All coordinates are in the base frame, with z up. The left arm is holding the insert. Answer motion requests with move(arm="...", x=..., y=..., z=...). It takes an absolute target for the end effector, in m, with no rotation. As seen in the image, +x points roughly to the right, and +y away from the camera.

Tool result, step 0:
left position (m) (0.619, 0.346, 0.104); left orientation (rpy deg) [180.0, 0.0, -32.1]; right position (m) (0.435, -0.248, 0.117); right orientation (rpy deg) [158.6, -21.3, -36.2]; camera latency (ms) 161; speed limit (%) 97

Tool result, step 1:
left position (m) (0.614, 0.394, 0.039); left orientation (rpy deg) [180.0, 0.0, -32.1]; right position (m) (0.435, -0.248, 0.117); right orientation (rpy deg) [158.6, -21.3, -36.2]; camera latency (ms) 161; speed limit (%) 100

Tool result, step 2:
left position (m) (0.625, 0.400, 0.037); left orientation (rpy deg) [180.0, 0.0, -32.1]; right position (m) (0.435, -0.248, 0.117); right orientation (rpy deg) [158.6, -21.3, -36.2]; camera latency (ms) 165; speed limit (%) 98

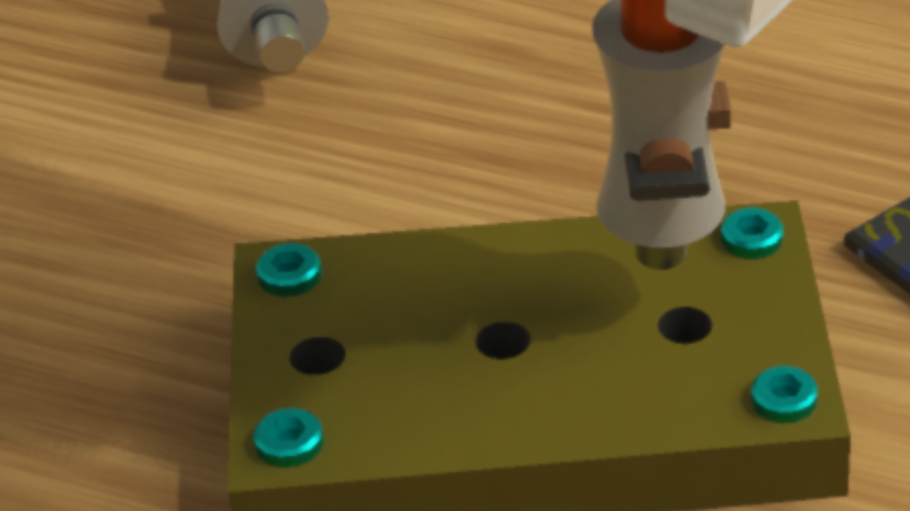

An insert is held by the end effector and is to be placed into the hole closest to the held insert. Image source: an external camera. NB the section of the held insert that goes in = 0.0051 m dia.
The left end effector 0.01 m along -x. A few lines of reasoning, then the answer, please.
Now at (0.625, 0.400, 0.037)
Move by (-0.010, 0.000, 0.000)
x: 0.625 - 0.010 = 0.615
y: 0.400 + 0.000 = 0.400
z: 0.037 + 0.000 = 0.037
=> move(arm="left", x=0.615, y=0.400, z=0.037)
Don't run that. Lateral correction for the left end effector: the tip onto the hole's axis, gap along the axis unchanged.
move(arm="left", x=0.627, y=0.397, z=0.037)
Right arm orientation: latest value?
[158.6, -21.3, -36.2]
